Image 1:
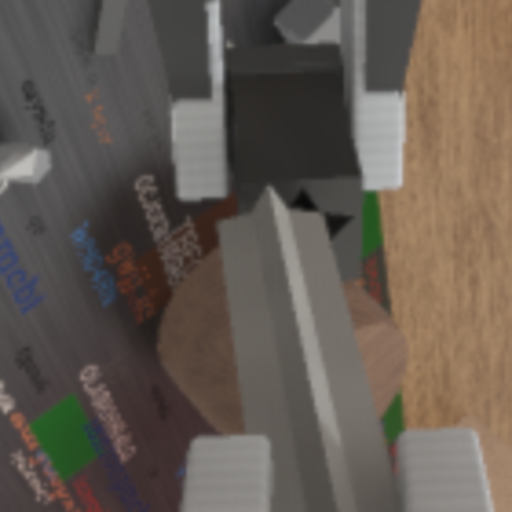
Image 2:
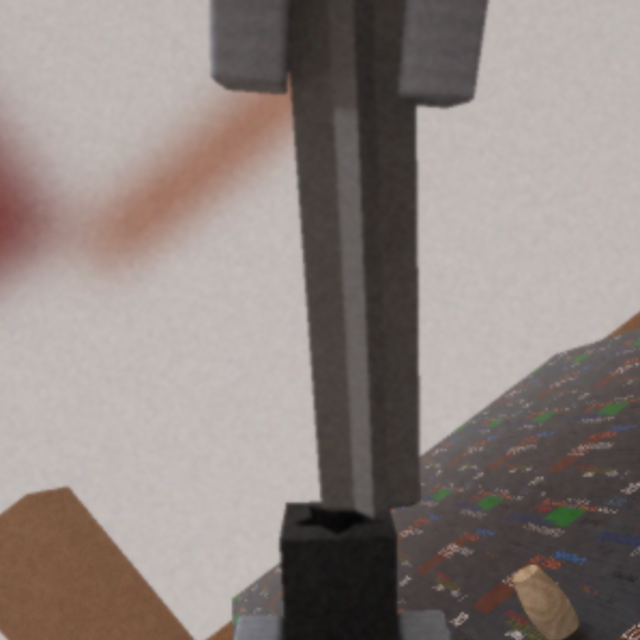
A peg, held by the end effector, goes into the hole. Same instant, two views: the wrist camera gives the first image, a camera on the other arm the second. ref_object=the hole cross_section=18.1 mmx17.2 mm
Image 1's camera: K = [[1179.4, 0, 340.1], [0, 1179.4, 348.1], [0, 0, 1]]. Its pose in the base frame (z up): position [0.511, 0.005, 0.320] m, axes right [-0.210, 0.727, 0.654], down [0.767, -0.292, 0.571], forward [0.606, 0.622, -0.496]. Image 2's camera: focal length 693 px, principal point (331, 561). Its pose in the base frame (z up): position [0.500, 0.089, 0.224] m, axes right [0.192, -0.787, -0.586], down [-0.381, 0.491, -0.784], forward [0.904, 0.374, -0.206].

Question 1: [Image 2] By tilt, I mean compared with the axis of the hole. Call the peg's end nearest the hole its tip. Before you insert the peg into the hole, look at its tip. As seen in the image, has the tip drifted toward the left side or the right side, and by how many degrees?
The right side, 2 degrees

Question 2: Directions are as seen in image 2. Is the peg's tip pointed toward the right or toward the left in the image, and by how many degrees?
Toward the right, 2°

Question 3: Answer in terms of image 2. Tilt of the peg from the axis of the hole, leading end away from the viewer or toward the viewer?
Away

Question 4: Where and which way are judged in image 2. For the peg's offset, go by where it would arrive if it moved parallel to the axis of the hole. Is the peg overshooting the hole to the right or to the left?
right

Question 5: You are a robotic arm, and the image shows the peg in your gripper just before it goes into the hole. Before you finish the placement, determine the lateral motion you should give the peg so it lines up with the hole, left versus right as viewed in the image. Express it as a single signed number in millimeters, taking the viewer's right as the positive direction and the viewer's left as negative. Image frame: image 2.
-6.1 mm

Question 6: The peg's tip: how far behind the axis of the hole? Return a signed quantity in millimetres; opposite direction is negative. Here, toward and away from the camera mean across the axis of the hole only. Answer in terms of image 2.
-3.6

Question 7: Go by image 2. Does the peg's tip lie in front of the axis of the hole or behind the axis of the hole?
In front

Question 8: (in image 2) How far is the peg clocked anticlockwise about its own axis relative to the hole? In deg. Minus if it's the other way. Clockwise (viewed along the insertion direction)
1
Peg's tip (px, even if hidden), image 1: (270, 229)
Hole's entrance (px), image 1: (303, 233)
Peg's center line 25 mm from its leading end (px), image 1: (287, 315)
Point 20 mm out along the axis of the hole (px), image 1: (315, 303)
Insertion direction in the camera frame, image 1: [-0.12, -0.64, 0.76]
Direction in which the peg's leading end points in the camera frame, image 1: [-0.15, -0.61, 0.78]
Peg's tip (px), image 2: (369, 504)
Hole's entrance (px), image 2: (337, 518)
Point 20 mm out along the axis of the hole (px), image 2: (334, 411)
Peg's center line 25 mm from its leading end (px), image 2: (364, 363)
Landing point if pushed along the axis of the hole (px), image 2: (370, 524)
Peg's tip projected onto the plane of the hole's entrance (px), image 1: (268, 217)

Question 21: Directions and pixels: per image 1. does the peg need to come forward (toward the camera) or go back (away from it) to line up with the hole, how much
back, 4.4 mm
